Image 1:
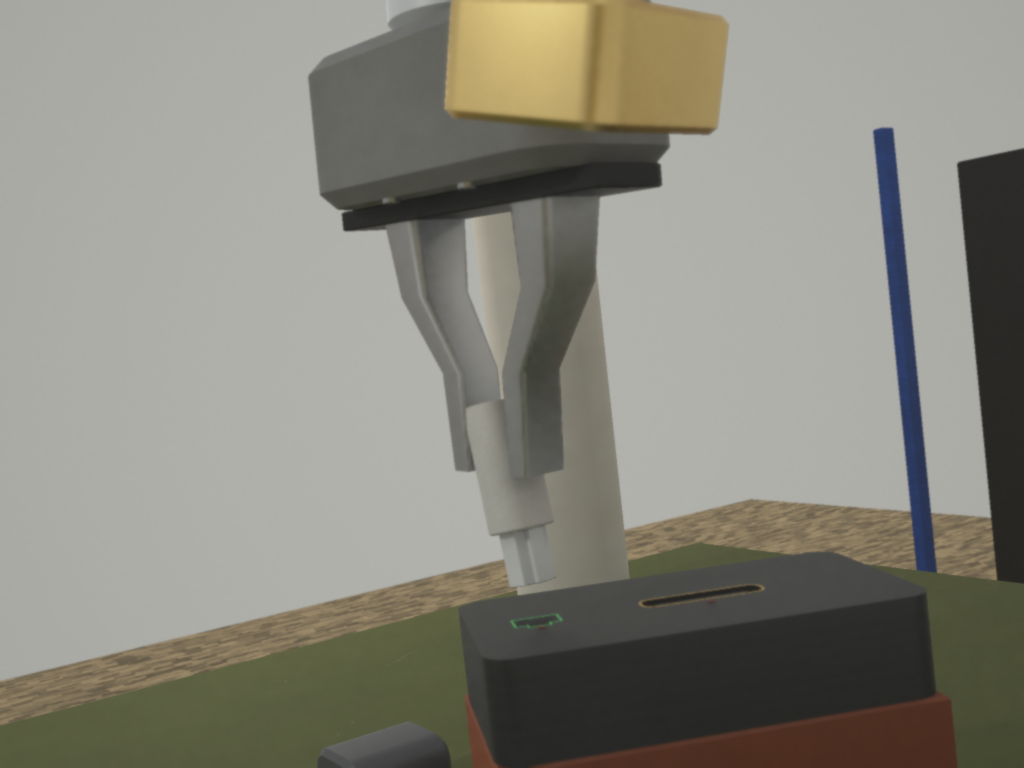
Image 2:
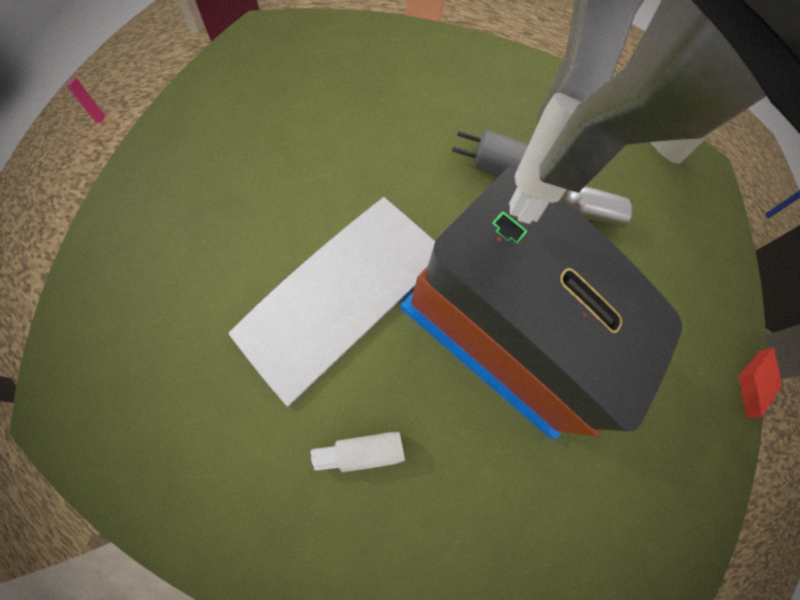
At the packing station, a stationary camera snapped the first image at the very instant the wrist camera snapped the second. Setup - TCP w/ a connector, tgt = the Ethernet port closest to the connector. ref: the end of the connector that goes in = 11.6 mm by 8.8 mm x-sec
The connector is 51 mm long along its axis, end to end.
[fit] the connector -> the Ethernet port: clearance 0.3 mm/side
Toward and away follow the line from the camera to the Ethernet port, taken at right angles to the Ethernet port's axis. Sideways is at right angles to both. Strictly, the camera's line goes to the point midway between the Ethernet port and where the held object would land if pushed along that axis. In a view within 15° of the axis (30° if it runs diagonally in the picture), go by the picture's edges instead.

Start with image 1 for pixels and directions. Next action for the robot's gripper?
Tilt the connector's top 5° right and 8° towards the camera, pivoting on its tip. Twist it 31° clockwise, as seen from its top. Shift the connector 2.9 mm towards the camera. Then push it straight in.
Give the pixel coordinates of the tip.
[533, 583]
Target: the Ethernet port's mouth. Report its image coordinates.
[536, 620]
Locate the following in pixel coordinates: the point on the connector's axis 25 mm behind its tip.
[514, 494]
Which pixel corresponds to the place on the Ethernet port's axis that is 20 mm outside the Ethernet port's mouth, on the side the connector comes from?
[528, 549]
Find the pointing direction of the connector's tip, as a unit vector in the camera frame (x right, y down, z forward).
[0.21, 0.97, -0.10]
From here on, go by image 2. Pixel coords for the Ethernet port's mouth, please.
[509, 227]
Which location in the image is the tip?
[523, 212]
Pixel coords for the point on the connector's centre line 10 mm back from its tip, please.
[532, 195]
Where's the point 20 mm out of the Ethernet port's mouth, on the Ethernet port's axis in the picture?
[527, 201]
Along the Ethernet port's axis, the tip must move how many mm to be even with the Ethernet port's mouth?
9.9 mm
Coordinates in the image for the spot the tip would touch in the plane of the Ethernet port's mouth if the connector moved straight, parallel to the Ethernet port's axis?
[514, 224]
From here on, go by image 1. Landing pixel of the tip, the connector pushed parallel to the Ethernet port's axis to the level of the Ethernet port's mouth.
[537, 618]
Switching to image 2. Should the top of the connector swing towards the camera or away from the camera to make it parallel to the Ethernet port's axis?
Towards
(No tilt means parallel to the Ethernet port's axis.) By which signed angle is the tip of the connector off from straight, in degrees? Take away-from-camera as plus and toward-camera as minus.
-9°
